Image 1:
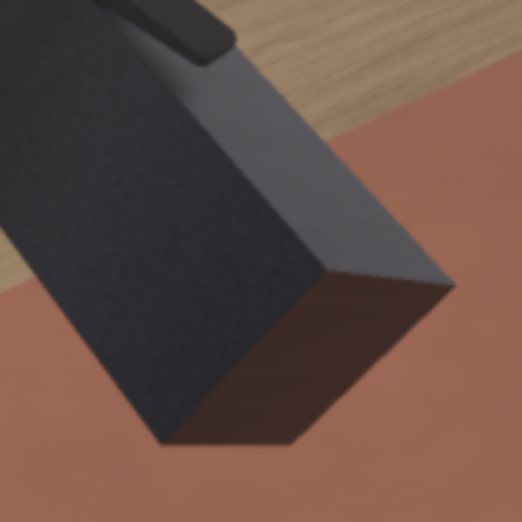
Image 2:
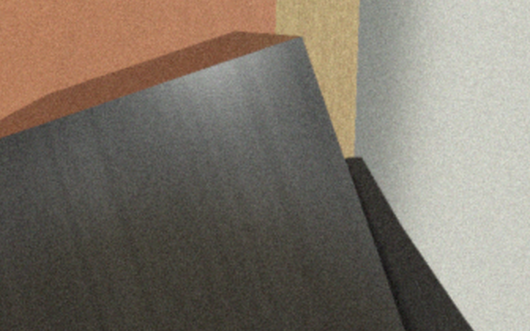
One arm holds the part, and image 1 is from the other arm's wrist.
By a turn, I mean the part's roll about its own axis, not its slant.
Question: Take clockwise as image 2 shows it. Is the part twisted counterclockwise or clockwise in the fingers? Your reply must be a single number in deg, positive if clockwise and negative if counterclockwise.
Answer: -16
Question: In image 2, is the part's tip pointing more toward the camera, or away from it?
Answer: Away
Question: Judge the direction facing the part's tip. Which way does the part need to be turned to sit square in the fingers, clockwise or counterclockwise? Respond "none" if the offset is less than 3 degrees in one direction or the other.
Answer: Counterclockwise
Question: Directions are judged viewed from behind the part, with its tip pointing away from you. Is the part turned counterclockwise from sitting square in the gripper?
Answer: Yes
